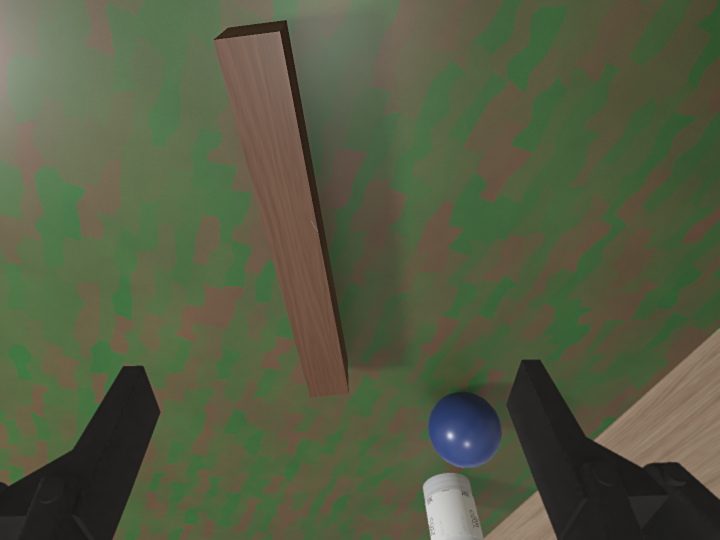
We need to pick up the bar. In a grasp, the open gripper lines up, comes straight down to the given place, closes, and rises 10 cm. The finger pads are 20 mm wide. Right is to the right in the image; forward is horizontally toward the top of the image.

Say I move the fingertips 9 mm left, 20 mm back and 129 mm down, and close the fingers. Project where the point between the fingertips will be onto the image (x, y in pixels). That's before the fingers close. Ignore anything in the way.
(320, 218)

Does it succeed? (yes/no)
yes
